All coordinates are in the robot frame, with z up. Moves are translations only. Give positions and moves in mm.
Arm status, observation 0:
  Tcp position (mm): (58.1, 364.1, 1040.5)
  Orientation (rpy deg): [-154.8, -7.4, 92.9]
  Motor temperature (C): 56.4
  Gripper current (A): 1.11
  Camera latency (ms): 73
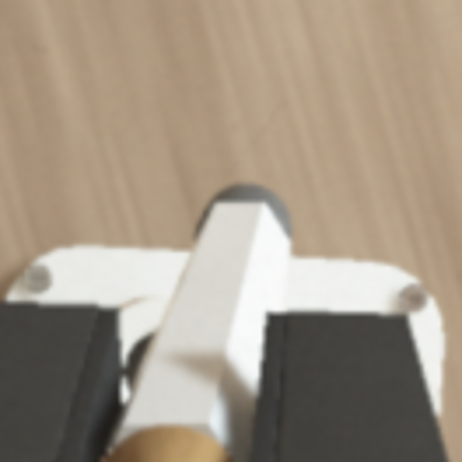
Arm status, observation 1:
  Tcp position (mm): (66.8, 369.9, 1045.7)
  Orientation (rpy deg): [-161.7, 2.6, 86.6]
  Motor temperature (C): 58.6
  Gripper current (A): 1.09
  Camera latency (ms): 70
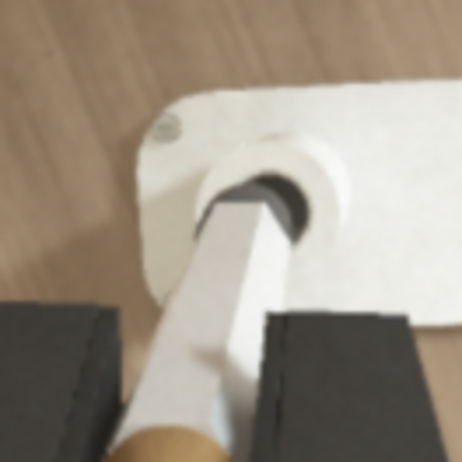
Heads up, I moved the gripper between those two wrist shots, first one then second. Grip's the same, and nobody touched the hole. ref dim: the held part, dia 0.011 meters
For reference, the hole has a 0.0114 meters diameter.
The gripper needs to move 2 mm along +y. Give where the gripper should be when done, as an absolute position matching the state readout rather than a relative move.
(66.8, 371.9, 1045.7)
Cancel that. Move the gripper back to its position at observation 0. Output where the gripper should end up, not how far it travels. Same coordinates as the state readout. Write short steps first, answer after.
Now at (66.8, 369.9, 1045.7)
Move by (-8.7, -5.8, -5.2)
x: 66.8 - 8.7 = 58.1
y: 369.9 - 5.8 = 364.1
z: 1045.7 - 5.2 = 1040.5
=> (58.1, 364.1, 1040.5)
